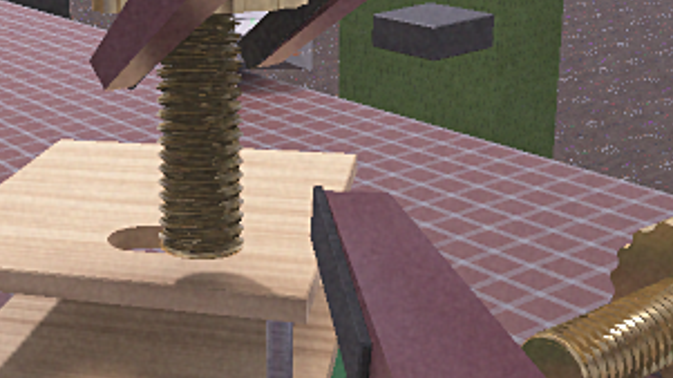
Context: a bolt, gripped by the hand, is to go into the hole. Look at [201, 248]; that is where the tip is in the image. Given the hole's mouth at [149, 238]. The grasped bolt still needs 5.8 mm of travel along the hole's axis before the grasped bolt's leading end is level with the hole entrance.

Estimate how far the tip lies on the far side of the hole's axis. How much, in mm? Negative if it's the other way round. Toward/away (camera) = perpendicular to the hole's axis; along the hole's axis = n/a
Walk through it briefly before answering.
Tip at [201, 248], hole at [149, 238]
Gap along the axis ≈ 5.8 mm
Pushed straight in, it lands at [201, 277]
Its miss has a component of 38.0 px to the near side
Scale that way ≈ 1.73 px/mm
Offset = 38.0 / 1.73 = 22.0 mm
Final answer: -22.0

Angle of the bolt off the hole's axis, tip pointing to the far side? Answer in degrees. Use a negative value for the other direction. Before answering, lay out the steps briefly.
If it were straight, the bolt would be seen about 71° from end-on
It's seen about 74° from end-on
Its back end leans 74 - 71 = 3° to the far side, so its tip points to the near side
Final answer: -3

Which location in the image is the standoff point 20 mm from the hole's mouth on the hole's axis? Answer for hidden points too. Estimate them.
[147, 146]

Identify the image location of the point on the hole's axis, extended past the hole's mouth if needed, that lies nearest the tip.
[148, 212]

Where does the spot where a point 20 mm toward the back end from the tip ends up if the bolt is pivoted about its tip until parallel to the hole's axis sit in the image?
[200, 144]

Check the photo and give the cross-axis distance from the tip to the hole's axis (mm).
24.2
